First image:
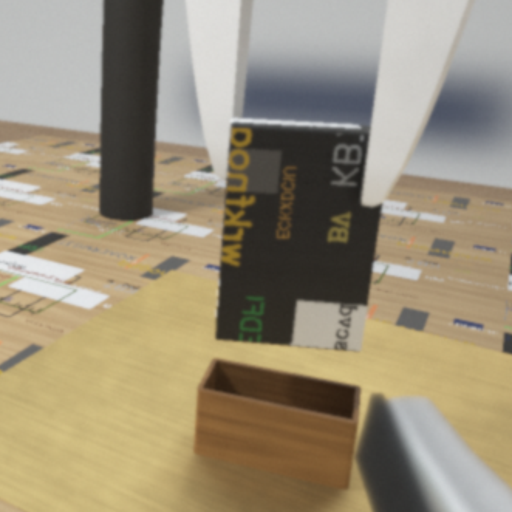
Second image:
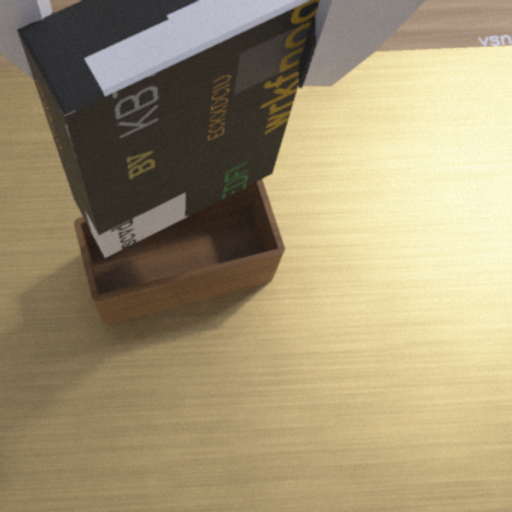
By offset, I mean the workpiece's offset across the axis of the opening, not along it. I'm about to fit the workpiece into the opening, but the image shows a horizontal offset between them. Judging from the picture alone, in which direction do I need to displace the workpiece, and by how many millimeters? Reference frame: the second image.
Right, 1.6 mm.

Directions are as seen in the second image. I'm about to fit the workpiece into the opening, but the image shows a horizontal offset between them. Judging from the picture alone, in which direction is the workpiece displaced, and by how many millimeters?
Left, 1.6 mm.

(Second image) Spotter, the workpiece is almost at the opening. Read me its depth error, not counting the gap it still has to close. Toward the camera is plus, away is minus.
-5.1 mm

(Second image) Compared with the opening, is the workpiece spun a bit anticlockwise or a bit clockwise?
anticlockwise

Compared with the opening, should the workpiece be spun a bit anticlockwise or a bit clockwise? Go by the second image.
clockwise

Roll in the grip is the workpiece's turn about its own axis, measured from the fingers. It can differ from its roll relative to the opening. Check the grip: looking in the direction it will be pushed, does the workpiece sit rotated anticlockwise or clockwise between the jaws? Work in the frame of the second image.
It sits rotated anticlockwise between the jaws.

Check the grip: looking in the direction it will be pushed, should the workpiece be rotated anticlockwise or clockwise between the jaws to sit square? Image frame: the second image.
It should be rotated clockwise between the jaws.
